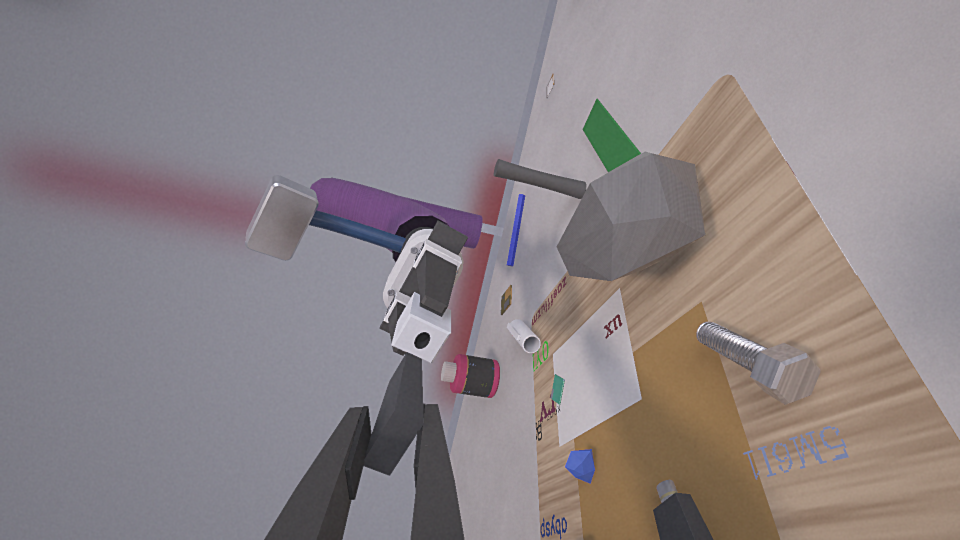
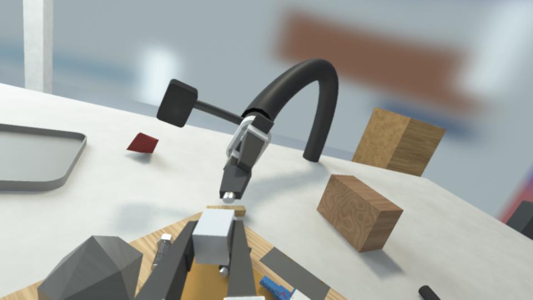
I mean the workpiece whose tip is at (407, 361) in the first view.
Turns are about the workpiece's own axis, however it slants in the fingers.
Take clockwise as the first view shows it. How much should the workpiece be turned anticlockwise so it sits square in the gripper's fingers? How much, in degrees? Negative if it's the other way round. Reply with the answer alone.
31
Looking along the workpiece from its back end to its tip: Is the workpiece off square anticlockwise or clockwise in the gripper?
clockwise
